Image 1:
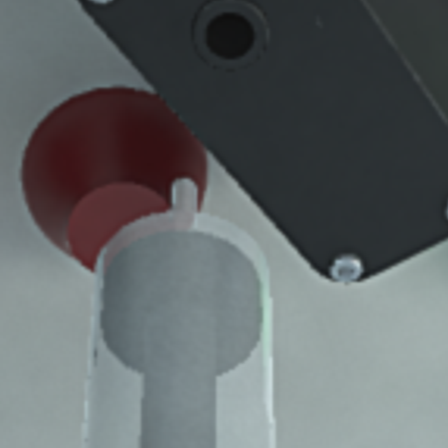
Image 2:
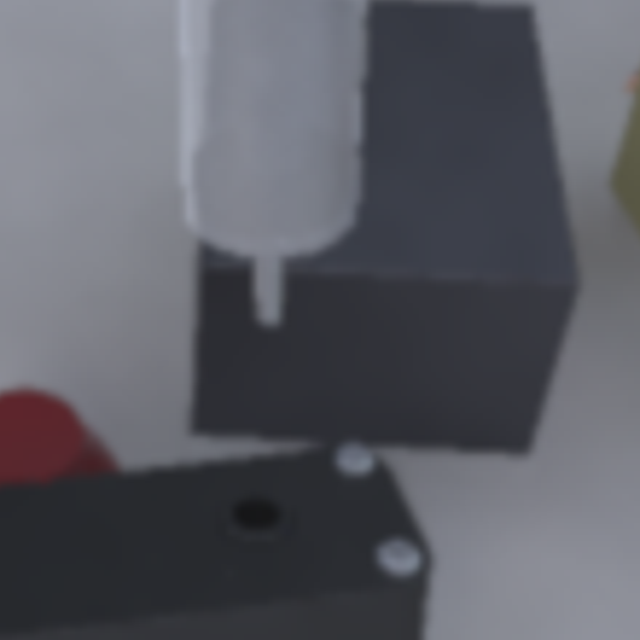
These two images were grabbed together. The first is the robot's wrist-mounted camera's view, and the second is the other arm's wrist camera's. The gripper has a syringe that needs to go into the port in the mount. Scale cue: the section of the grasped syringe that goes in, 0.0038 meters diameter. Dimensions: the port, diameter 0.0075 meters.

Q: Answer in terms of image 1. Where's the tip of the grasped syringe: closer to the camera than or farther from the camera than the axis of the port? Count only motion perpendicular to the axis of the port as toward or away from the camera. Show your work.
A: Image 1: tip at [184, 188], port at [229, 36]
Image 2: tip at [268, 316], port at [256, 513]
Let g be the gap along the axis, d the offset away from image 1's camera, and s the offset to the right in image 1
s ≈ -4.5 mm
In image 1 it looks 18.8 mm out along the axis: 0.55 g + 0.83 d + 0.02 s = 18.8
In image 2 it looks 0.7 mm across the axis (right is positive): -0.89 d - 0.46 s = 0.7
Solving: g = 32.0 mm, d = 1.5 mm
=> farther

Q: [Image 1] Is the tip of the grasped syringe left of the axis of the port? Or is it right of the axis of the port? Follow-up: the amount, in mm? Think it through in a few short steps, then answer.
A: Tip at [184, 188], port at [229, 36]
Gap along the axis ≈ 31.8 mm
Pushed straight in, it lands at [199, 43]
Its miss has a component of 30.1 px left
Scale that way ≈ 6.75 px/mm
Offset = 30.1 / 6.75 = 4.5 mm
=> 4.5 mm left

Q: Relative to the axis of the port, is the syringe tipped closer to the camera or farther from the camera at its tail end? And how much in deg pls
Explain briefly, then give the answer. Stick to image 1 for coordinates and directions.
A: Tip at [184, 188]
30 mm back along its center line: [180, 353]
If it were straight, that would be at [167, 353]
The difference has a component of 0.6 px closer to the camera
At about 5.69 px/mm, that's 0.6 / 5.69 = 0.1 mm
Its tail end leans asin(0.1 / 30) = 0° that way
=> 0°

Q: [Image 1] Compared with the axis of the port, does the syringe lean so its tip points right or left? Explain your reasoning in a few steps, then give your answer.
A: Tip at [184, 188]
30 mm back along its center line: [180, 353]
If it were straight, that would be at [167, 353]
The difference has a component of 12.9 px right
At about 8.09 px/mm, that's 12.9 / 8.09 = 1.6 mm
Its tail end leans asin(1.6 / 30) = 3° that way, so its tip points left
=> left
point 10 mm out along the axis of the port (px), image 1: [226, 79]
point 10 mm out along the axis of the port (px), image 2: [258, 460]
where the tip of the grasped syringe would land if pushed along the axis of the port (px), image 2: [262, 494]
